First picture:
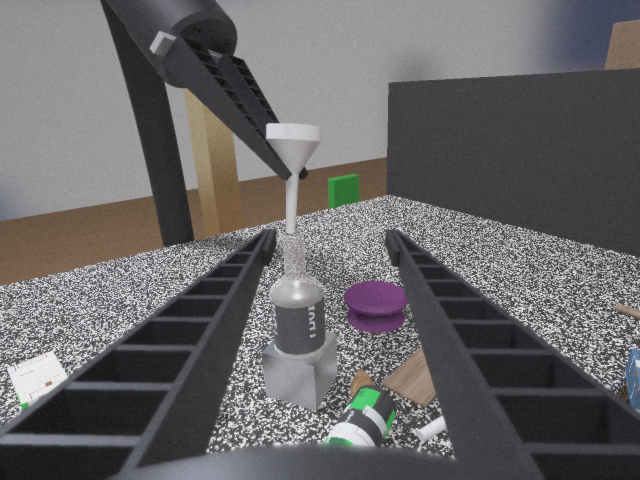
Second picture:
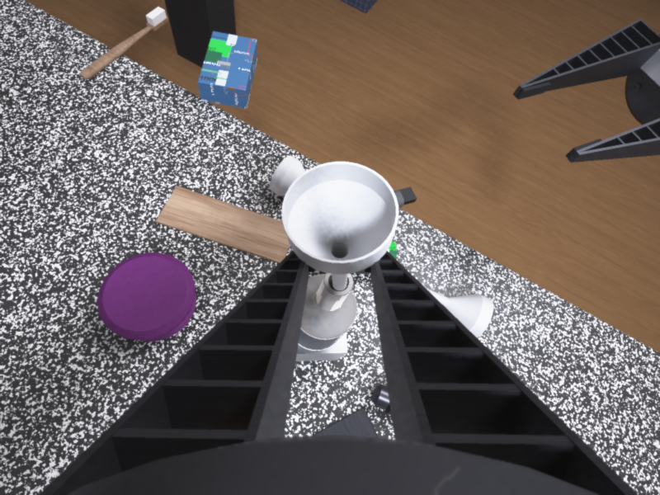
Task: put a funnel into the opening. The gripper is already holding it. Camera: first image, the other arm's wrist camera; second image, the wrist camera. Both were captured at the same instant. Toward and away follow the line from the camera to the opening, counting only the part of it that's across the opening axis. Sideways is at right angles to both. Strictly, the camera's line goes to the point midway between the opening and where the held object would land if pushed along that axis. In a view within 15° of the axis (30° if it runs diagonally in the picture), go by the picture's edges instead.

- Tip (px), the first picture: (290, 232)
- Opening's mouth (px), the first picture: (292, 233)
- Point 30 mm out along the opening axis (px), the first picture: (290, 194)
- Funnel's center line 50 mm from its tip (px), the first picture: (292, 164)
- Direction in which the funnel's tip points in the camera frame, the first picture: [-0.05, 0.98, 0.19]
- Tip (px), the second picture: (339, 284)
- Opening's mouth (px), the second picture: (338, 281)
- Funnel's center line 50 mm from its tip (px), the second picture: (339, 243)
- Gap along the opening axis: 0.1 cm
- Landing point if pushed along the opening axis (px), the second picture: (339, 284)
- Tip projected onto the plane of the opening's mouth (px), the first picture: (290, 233)
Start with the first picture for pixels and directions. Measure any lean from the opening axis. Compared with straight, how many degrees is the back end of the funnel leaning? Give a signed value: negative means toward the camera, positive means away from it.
+9°
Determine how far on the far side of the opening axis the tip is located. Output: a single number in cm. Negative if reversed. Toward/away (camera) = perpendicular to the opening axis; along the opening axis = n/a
0.1
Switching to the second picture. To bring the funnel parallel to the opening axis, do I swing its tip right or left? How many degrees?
Left, 9°
